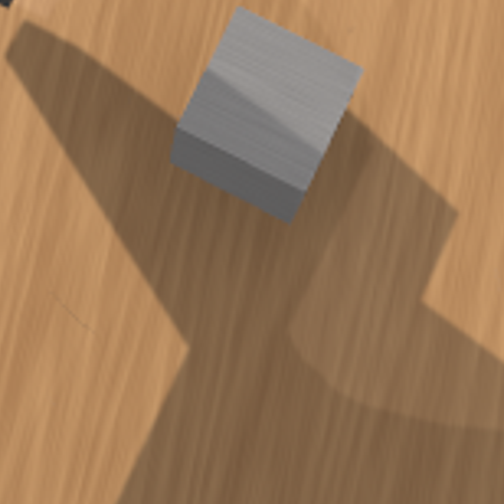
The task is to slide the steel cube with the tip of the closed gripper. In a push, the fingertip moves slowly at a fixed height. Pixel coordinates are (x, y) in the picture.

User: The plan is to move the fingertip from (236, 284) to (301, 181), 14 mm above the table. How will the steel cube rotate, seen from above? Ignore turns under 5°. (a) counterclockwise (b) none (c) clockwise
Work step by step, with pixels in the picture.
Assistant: In the picture, it goes mostly up.
The center of mass is at (264, 116).
The push's line passes right of the center of mass.
Pushing up, right of the center of mass, turns it counterclockwise.
Answer: a
